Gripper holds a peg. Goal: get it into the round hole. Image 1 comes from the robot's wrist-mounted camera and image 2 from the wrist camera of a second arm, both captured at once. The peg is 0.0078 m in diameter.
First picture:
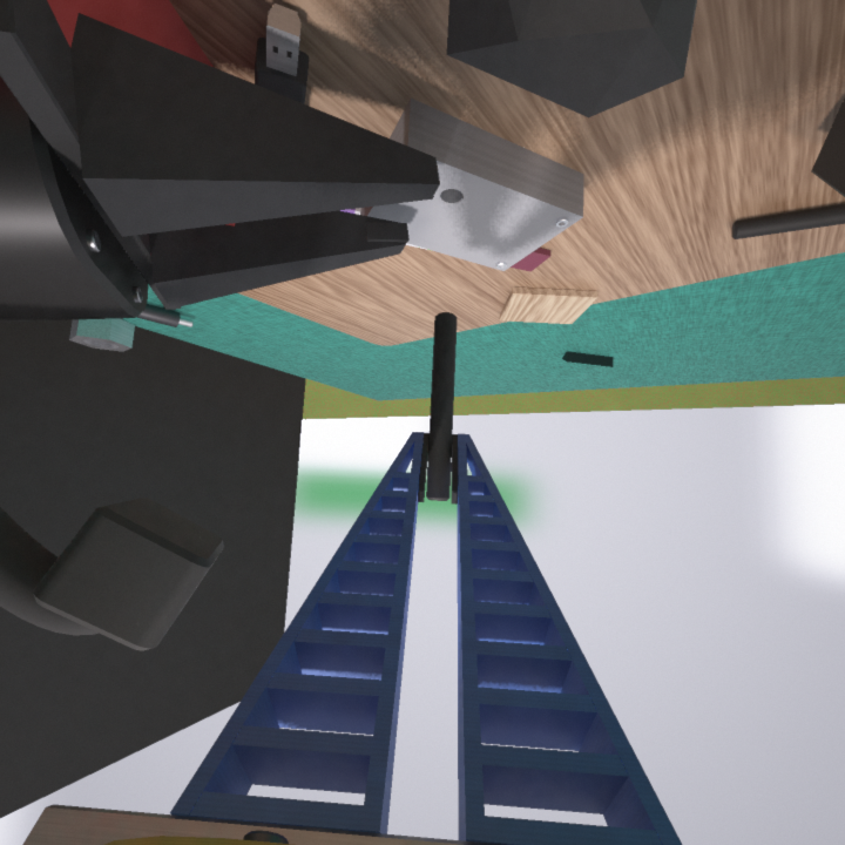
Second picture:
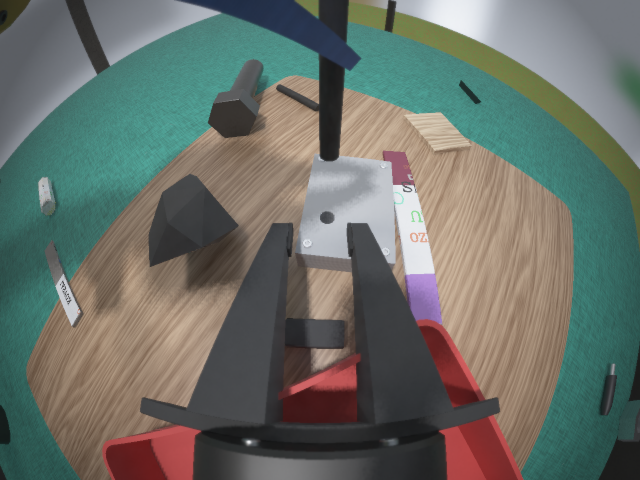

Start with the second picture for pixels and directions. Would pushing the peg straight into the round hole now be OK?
Yes. It's lined up and straight, so slide it straight in.
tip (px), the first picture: (446, 315)
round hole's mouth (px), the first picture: (451, 196)
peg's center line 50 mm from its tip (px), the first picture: (439, 459)
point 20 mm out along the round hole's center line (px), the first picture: (449, 249)
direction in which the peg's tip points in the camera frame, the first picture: [0.05, -0.99, 0.12]
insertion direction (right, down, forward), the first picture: [0.05, -0.99, 0.13]
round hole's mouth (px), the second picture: (327, 217)
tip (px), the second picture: (329, 156)
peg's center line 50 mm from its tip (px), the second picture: (332, 31)
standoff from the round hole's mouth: 44.3 mm
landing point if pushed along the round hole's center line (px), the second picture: (327, 217)
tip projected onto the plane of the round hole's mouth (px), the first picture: (451, 196)
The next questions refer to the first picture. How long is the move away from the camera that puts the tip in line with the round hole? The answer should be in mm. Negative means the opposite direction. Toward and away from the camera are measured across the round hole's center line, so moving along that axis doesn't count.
0.0
